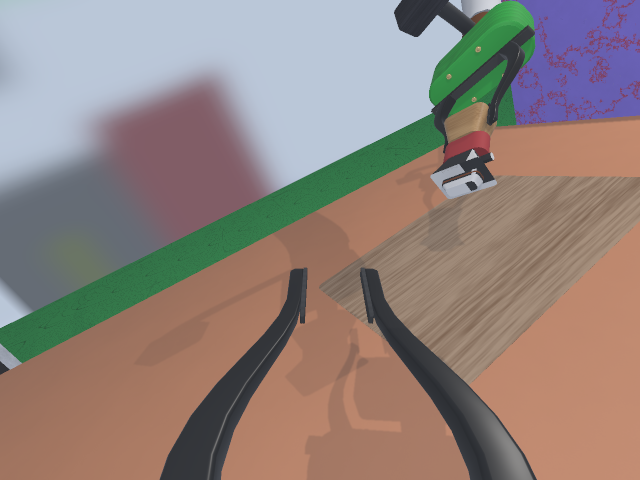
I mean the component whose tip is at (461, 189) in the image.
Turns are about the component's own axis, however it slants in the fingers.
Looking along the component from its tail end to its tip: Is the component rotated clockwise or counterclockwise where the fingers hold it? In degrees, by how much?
13° counterclockwise
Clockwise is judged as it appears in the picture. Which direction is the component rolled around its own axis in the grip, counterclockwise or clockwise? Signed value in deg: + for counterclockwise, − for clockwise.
-13
